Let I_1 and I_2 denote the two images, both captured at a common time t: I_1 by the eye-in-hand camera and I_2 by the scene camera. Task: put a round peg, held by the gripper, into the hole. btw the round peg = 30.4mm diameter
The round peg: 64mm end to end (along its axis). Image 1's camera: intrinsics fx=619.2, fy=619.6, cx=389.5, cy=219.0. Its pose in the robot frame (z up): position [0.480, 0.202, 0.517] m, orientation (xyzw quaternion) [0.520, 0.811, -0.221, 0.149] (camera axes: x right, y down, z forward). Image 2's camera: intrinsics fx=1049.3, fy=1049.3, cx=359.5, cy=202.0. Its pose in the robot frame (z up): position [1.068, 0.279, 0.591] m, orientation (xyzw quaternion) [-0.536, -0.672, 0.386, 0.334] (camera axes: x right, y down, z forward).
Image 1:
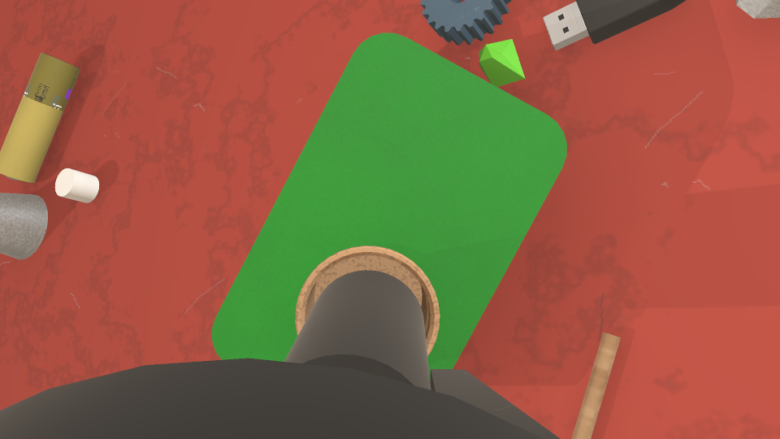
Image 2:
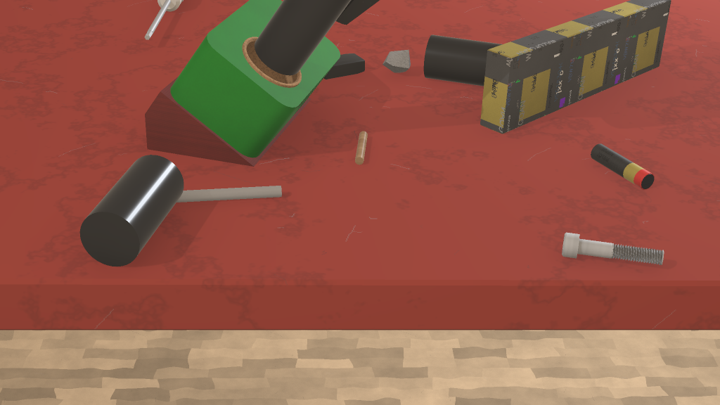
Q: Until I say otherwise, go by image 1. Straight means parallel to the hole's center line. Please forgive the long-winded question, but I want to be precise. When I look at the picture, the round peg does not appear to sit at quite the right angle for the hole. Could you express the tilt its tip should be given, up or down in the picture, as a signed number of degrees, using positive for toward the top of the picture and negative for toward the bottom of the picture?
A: -4°
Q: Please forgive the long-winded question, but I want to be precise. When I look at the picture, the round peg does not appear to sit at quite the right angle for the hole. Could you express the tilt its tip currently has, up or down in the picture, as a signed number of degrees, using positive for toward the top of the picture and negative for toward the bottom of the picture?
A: +4°
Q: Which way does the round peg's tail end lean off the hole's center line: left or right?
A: Left
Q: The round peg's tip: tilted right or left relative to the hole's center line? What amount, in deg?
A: Right, 3°
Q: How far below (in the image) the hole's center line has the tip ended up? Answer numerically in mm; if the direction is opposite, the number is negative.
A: 0.8
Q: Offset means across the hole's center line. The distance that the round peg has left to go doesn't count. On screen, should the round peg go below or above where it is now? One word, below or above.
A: above
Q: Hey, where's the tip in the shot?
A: [367, 325]
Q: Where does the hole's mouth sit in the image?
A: [367, 318]
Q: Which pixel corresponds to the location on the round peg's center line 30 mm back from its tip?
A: [359, 367]
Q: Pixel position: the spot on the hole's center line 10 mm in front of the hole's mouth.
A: [367, 327]
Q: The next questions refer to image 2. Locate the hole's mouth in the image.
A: [273, 60]
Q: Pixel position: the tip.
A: [277, 56]
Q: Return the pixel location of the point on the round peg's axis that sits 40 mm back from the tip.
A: [312, 6]
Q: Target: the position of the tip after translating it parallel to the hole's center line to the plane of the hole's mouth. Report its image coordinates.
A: [273, 61]
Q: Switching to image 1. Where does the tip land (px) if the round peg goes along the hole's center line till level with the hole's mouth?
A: [367, 321]
